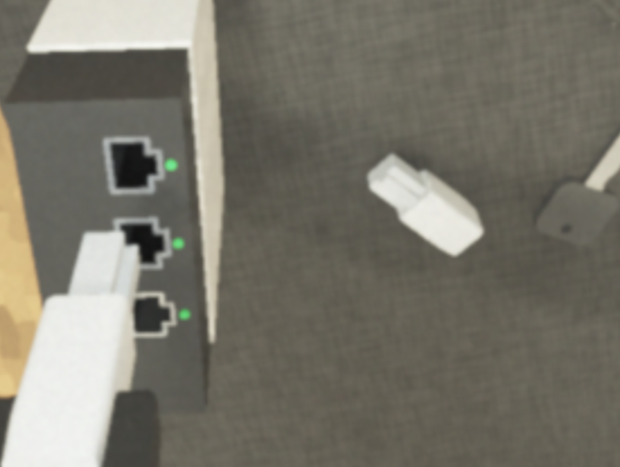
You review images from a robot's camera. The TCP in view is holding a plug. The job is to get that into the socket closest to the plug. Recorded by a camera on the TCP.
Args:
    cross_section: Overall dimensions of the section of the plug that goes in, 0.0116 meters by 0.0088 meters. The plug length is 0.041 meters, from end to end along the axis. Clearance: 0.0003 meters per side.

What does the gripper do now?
It's lined up and straight, so slide it straight in.
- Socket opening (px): x=129, y=165
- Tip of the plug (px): x=107, y=256
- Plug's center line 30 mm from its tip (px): x=71, y=413
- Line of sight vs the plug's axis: 45.8 deg
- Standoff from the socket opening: 25.2 mm
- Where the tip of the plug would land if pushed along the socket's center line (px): x=128, y=164
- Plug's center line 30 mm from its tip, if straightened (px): x=71, y=413
